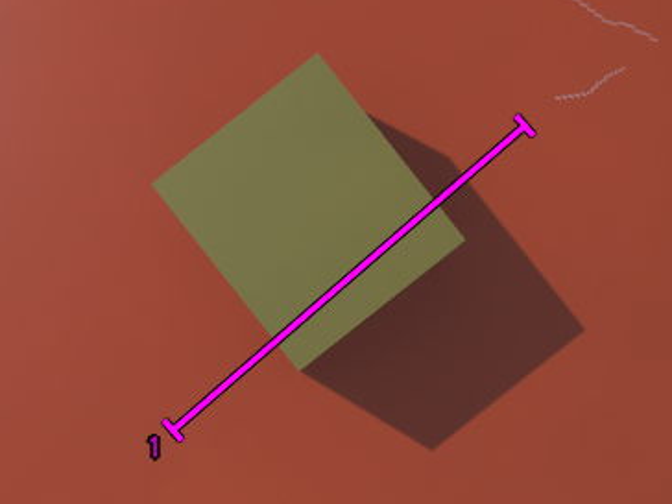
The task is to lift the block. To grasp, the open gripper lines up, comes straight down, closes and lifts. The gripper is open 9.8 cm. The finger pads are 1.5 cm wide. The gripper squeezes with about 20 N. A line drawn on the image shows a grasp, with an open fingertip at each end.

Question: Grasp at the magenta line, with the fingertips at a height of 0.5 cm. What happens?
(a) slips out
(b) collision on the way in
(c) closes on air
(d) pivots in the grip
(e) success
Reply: e
